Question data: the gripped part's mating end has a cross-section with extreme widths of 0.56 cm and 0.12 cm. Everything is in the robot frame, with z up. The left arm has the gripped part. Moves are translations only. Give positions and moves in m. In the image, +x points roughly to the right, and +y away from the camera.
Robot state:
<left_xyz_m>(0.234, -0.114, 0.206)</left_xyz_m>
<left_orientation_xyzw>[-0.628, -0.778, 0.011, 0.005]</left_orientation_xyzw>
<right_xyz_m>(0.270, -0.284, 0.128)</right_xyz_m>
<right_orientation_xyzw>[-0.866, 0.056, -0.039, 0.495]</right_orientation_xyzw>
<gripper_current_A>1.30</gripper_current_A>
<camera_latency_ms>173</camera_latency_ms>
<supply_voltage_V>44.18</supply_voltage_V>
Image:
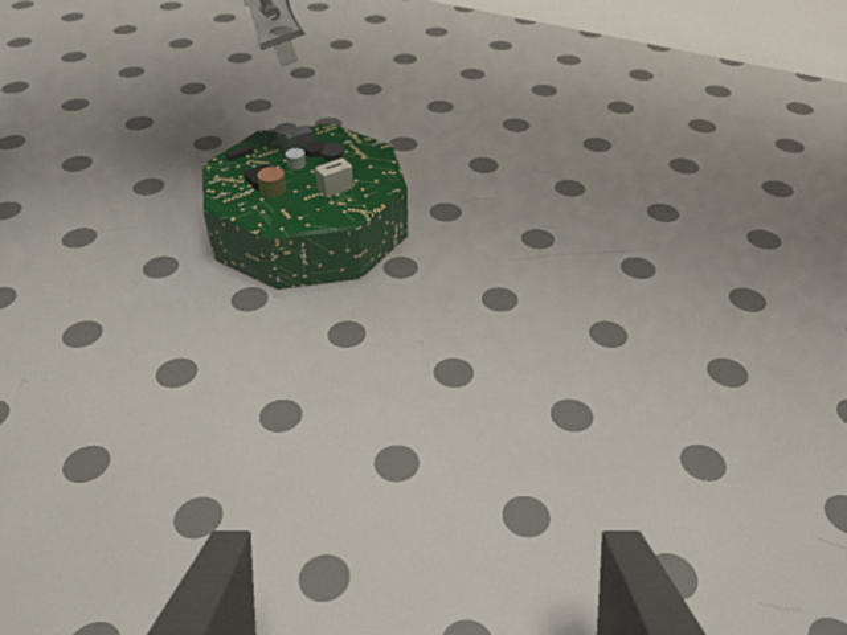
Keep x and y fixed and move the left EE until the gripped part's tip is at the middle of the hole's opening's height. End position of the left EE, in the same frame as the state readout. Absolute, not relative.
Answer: (0.234, -0.114, 0.182)
